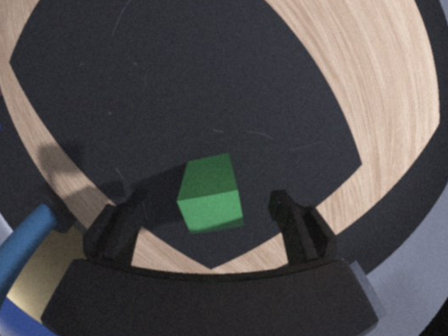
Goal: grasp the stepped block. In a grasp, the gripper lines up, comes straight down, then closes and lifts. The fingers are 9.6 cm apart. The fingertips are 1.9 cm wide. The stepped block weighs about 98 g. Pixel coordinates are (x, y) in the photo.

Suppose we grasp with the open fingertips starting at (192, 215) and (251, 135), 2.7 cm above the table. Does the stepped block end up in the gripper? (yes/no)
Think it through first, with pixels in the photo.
Way in: clear.
The fingers overlap it by 3.8 cm from their tips.
Width at the pads: 5.2 cm
Once gripped, the pads press on it head-on.
Weight: about 98 g
Center of mass: (213, 193), 0.8 cm horizontally from the middle of where it's gripped
The pads can hold that.
Answer: yes
